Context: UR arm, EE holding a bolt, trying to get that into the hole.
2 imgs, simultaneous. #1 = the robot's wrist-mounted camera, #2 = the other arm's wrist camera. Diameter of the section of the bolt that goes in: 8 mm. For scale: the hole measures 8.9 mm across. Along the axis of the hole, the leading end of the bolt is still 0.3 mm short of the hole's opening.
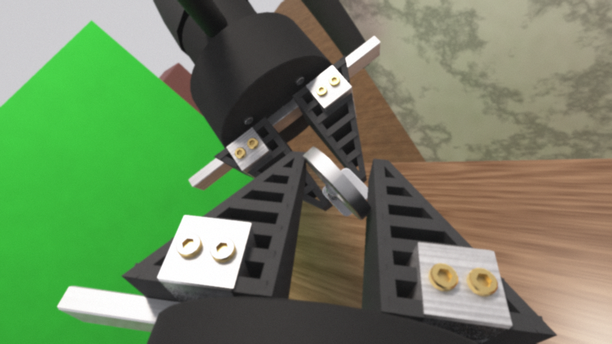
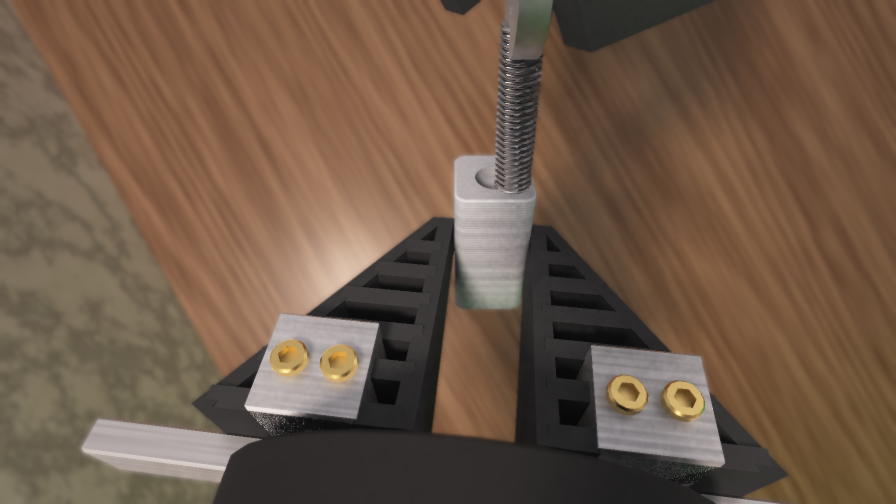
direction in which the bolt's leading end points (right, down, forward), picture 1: [0.08, 0.11, 0.99]
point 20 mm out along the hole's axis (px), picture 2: x=501, y=88
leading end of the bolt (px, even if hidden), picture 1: x=335, y=191
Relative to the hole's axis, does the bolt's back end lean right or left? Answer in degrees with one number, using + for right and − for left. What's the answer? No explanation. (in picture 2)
-1.6
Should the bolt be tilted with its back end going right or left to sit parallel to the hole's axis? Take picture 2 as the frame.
right
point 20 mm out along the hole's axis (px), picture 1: x=345, y=188
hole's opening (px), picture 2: x=495, y=177
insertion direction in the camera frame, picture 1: [0.12, 0.12, 0.99]
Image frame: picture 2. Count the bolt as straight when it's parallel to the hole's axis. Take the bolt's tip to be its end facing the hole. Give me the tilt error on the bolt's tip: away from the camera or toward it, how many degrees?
Toward the camera, 1.5°
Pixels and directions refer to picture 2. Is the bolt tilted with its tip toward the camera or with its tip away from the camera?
It's tilted 1.5° with its tip toward the camera.
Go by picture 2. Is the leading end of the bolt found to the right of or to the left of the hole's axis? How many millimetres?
3.7 mm right
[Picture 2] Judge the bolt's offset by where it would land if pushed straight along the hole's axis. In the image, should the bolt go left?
Yes
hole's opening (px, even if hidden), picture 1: x=345, y=191
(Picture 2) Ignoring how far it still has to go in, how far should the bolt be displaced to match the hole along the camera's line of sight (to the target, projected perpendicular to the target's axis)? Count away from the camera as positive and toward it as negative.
+2.6 mm
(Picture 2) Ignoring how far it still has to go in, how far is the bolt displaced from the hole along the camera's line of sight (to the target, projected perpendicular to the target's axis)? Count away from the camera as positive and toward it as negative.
-2.6 mm
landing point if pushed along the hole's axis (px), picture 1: x=335, y=191
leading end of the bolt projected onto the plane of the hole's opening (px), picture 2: x=512, y=185
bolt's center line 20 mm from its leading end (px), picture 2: x=518, y=92
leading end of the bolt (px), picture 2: x=512, y=184
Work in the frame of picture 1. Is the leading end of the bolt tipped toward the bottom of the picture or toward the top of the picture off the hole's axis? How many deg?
0.3° up
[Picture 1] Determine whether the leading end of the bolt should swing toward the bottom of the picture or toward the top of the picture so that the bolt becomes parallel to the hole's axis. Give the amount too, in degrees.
0.3° down
